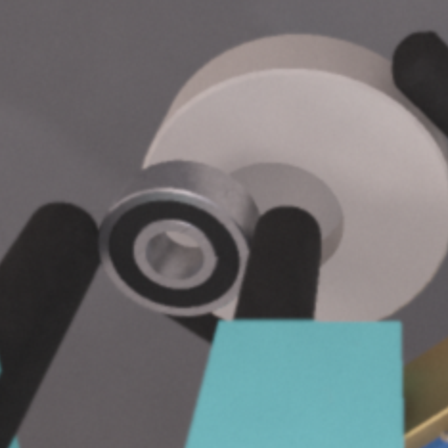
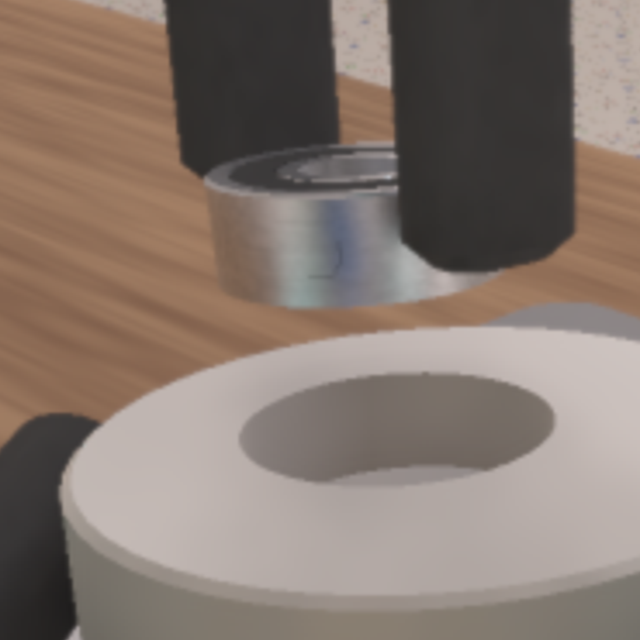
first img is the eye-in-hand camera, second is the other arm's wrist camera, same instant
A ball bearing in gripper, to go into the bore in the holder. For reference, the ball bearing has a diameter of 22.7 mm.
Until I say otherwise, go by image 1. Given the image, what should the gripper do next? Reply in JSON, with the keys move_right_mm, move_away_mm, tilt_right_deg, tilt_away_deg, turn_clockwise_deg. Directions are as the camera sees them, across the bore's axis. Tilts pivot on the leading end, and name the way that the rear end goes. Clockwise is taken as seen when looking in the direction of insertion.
{"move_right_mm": 12.9, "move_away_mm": 1.6, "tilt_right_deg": 3, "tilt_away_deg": -1, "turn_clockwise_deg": 0}
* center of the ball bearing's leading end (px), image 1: (189, 223)
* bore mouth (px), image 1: (274, 223)
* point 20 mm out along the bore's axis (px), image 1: (259, 295)
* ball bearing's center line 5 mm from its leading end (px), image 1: (181, 241)
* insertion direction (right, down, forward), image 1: [-0.05, -0.47, 0.88]
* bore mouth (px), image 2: (402, 424)
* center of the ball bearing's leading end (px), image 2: (367, 270)
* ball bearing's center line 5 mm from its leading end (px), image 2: (360, 211)
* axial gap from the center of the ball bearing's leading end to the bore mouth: 8.8 mm
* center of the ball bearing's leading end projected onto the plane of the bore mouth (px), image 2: (373, 369)
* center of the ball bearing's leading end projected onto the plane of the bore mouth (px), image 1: (200, 195)
